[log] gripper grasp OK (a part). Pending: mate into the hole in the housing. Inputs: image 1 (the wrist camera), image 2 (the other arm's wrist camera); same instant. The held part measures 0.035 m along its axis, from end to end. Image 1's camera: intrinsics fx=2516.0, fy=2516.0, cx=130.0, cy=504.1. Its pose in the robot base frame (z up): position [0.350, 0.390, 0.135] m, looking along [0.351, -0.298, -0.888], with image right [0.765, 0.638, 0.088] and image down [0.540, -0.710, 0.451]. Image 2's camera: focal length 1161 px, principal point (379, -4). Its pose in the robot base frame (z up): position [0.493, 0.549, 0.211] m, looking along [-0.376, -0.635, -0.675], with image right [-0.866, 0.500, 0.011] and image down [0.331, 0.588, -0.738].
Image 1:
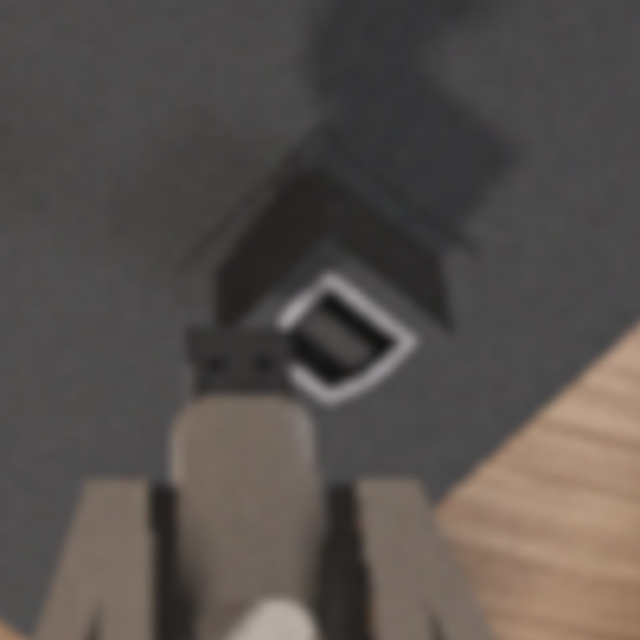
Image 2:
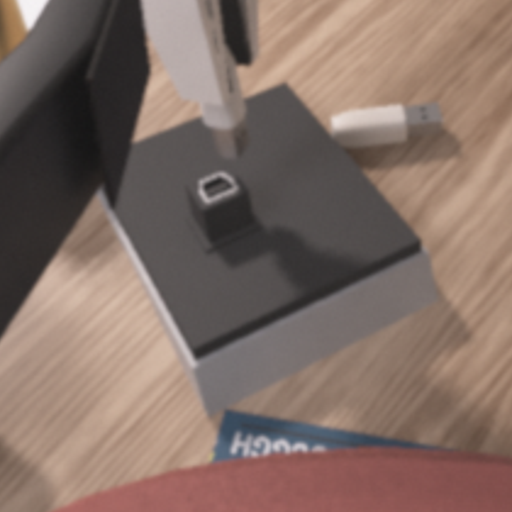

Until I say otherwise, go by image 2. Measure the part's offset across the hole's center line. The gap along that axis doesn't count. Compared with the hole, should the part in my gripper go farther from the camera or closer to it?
It should go closer to the camera.
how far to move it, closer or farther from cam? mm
closer, 5 mm
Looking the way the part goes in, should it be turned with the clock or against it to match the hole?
With it
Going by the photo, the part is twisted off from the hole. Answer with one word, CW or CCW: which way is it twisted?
CCW
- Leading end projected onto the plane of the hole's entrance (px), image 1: (235, 316)
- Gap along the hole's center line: 8 mm
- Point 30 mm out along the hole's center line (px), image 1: (353, 558)
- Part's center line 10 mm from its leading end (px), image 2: (226, 122)
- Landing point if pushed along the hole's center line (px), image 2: (236, 169)
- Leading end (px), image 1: (236, 365)
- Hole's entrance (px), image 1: (335, 343)
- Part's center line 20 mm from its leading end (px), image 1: (245, 514)
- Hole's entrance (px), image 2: (216, 186)
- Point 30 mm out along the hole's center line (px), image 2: (199, 104)
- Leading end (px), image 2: (232, 149)
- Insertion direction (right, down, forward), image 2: [0.08, 0.83, 0.55]
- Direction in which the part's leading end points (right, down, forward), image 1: [0.00, -0.58, 0.81]
